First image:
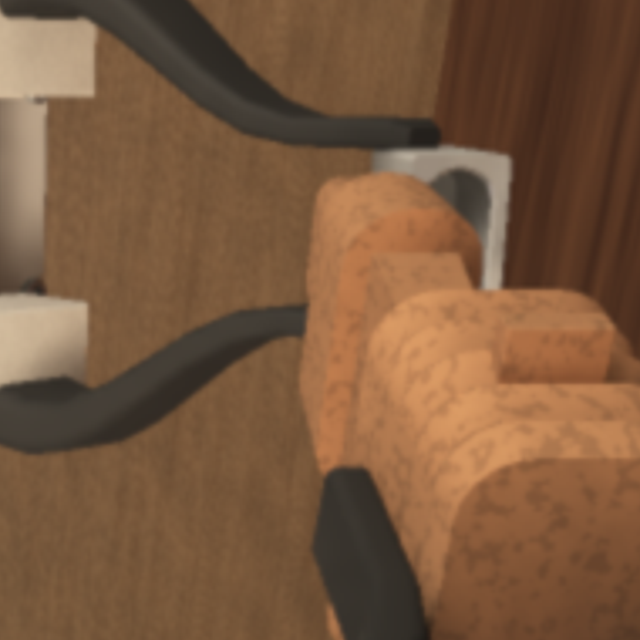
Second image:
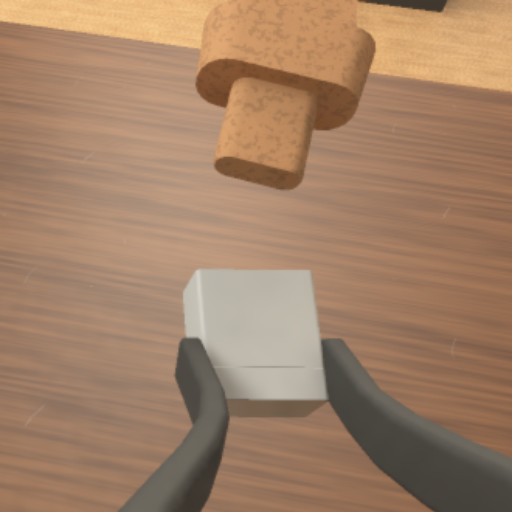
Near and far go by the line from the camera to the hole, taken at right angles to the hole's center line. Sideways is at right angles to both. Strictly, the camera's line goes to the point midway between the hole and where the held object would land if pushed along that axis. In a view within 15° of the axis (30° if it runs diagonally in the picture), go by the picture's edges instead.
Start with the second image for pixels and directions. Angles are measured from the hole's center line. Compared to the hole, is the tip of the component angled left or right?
Left.

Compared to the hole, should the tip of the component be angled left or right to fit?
Right.

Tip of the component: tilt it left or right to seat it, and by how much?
Right by 15°

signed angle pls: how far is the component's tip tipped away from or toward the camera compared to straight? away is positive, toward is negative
-9°

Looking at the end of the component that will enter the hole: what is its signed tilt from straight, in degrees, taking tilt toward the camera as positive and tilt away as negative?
9°

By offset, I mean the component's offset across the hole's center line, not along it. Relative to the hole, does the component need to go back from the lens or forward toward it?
Back from the lens, 15.6 mm.

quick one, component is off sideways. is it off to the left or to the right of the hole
to the right

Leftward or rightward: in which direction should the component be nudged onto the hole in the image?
Leftward
